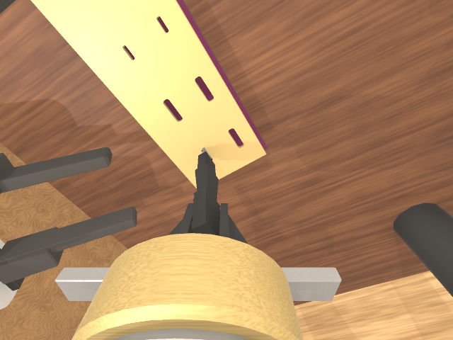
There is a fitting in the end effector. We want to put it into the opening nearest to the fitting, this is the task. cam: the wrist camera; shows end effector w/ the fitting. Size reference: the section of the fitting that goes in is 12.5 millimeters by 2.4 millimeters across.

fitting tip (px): (206, 153)
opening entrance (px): (207, 155)
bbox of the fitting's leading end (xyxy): [202, 147, 211, 158]
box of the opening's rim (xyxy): [200, 148, 213, 162]
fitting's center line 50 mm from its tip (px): (207, 183)
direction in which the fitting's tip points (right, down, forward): [-0.09, -0.49, 0.87]
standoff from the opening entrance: 0.4 mm
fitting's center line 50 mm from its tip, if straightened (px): (202, 185)
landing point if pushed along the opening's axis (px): (206, 152)
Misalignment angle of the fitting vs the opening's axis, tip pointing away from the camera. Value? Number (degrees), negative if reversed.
3
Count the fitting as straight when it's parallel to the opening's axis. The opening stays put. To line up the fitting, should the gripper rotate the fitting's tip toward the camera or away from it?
Rotate the tip 3° toward the camera.
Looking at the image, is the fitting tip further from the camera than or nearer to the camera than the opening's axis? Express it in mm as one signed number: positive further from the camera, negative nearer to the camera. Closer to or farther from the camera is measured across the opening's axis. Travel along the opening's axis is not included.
-2.4
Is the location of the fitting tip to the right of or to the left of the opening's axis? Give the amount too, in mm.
left, 0.6 mm
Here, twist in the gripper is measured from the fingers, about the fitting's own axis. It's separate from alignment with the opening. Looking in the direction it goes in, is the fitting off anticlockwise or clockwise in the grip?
anticlockwise
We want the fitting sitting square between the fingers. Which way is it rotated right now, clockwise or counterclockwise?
Right now it's rotated counterclockwise, by 29°.
